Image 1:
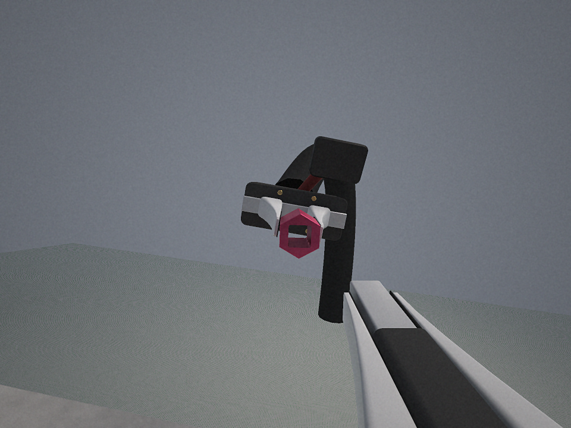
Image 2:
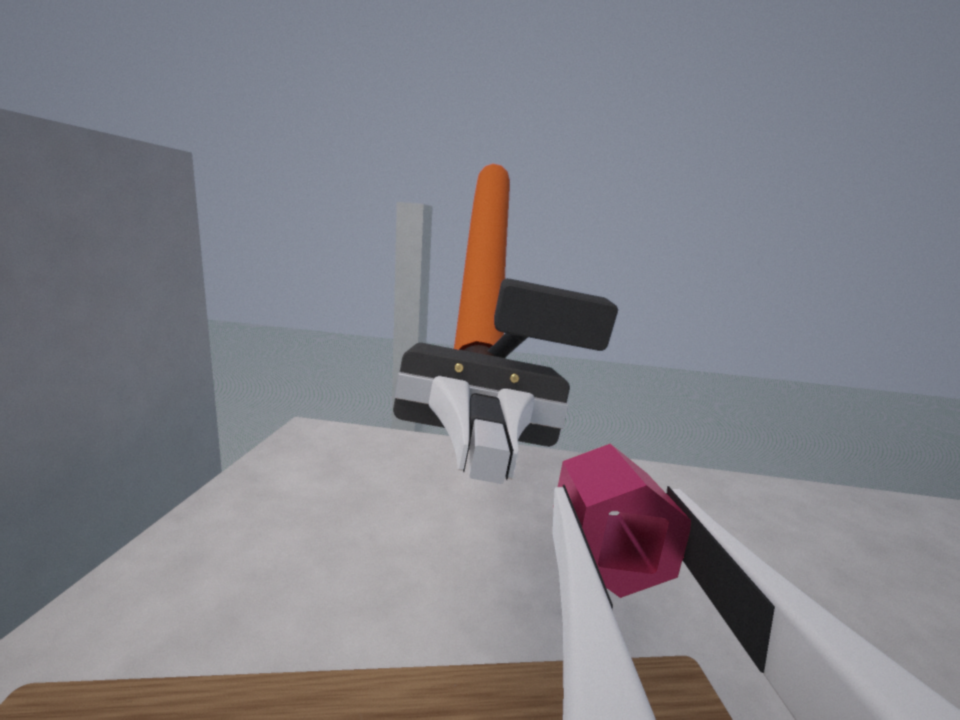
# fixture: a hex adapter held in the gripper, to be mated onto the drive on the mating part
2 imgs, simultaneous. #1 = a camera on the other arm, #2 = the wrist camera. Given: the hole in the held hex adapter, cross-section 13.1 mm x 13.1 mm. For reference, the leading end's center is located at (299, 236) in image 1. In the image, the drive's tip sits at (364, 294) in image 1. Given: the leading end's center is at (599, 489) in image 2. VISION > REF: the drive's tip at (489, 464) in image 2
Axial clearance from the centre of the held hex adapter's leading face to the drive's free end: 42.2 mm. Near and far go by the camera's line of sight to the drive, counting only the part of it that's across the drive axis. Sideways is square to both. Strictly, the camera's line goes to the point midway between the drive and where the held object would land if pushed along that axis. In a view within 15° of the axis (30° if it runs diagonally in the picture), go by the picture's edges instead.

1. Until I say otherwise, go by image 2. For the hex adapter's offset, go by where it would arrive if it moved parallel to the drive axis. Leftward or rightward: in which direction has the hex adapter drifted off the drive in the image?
Rightward
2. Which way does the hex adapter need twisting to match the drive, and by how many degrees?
Clockwise, 2.0°
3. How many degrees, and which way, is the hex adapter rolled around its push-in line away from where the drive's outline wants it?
2.0° counterclockwise.
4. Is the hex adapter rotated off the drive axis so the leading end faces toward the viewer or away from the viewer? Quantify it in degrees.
2.3° toward
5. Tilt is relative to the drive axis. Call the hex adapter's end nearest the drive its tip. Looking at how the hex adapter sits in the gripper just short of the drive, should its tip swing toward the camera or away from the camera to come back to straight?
Its tip should swing 2.3° away from the camera.
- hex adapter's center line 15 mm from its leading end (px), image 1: (298, 231)
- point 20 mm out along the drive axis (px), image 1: (352, 275)
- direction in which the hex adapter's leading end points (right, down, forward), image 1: [0.01, 0.15, -0.99]
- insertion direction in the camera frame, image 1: [0.00, 0.18, -0.98]
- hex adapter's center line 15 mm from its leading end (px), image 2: (618, 519)
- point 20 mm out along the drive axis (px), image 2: (492, 487)
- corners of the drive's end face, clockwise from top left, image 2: (475, 444), (510, 451), (503, 484), (468, 478)
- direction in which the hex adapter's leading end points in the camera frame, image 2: [-0.03, -0.17, 0.98]
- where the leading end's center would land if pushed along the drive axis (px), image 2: (566, 440)
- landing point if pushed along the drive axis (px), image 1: (305, 263)
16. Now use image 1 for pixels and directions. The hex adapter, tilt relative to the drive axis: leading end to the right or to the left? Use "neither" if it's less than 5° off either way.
neither
